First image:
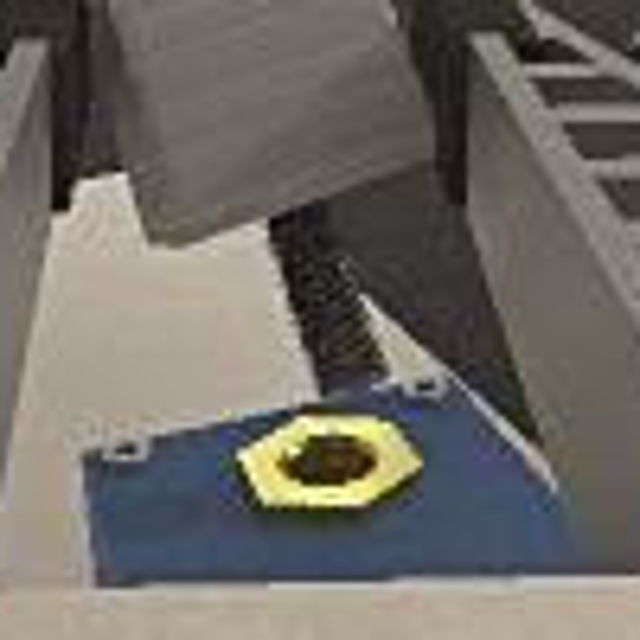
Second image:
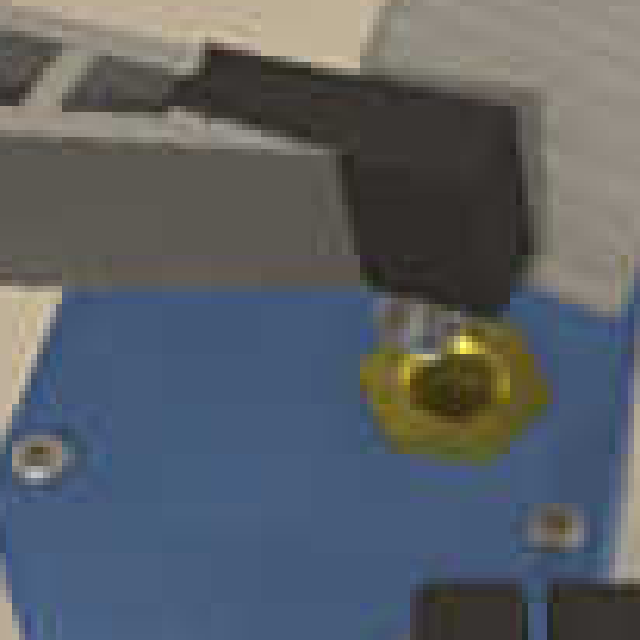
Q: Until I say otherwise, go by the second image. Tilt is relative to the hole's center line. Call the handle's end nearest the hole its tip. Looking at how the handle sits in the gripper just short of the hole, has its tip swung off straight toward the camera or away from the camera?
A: Its tip has swung 6° toward the camera.

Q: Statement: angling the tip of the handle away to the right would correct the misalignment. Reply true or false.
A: true

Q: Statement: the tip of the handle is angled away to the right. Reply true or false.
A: false

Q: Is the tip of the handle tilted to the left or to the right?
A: The tip is tilted to the left.

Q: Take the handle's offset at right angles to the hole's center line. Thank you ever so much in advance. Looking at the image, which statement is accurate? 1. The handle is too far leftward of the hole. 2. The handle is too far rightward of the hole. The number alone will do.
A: 1

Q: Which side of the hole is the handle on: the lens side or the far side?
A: the lens side
